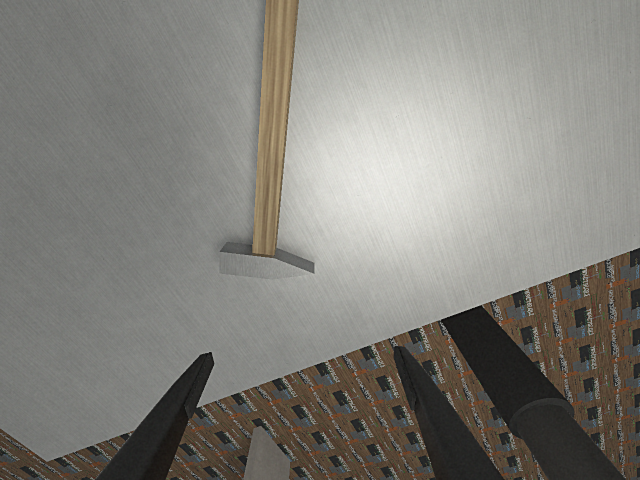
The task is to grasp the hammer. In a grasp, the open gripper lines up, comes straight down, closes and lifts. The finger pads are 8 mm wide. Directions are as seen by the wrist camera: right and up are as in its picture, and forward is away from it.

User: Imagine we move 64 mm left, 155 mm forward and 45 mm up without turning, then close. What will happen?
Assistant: It's held firmly, and lifts cleanly.
